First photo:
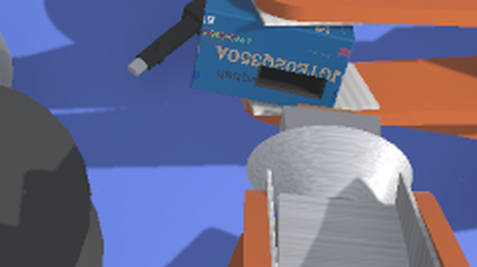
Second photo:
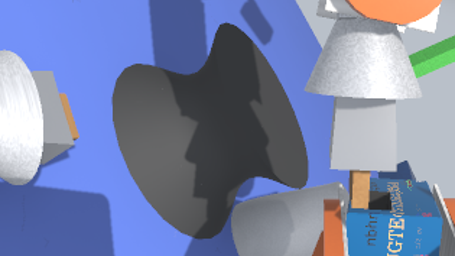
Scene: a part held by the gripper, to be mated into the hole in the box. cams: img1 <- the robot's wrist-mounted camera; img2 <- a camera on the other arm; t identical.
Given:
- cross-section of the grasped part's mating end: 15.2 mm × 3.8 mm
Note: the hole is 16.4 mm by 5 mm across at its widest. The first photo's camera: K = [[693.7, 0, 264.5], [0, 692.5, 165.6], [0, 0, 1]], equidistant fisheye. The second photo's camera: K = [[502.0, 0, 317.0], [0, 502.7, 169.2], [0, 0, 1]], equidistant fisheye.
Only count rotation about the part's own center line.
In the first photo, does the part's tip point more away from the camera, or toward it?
Away

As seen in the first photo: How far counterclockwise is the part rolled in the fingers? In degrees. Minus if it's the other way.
-5

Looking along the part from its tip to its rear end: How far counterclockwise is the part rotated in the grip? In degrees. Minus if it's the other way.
5

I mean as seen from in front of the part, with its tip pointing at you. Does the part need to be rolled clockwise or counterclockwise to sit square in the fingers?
Clockwise
